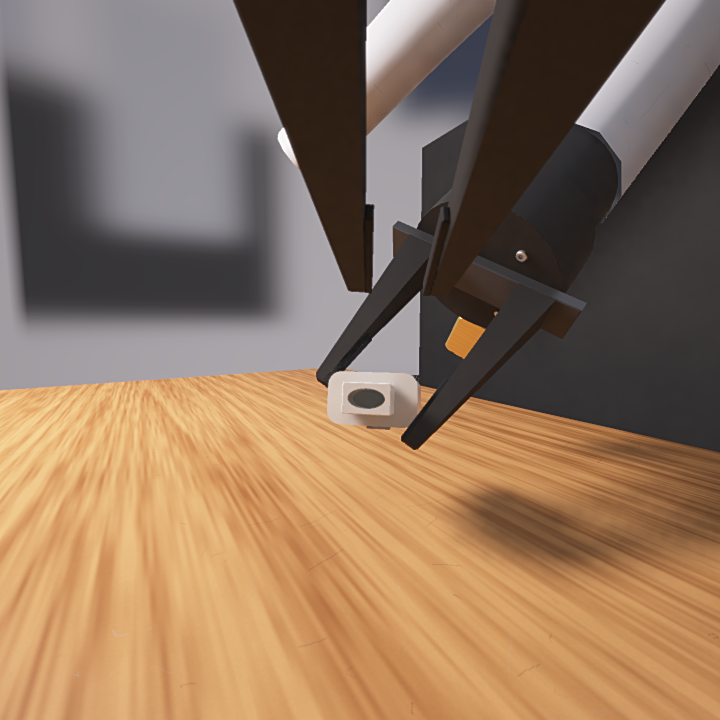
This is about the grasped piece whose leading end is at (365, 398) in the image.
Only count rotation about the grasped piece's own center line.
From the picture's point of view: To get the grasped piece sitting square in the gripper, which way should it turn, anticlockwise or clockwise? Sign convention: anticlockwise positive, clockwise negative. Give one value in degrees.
-31

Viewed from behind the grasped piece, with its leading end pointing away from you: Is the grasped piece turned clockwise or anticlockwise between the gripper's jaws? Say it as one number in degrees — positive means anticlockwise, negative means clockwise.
-31

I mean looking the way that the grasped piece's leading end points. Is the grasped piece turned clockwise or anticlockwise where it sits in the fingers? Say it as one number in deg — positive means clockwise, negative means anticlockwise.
31
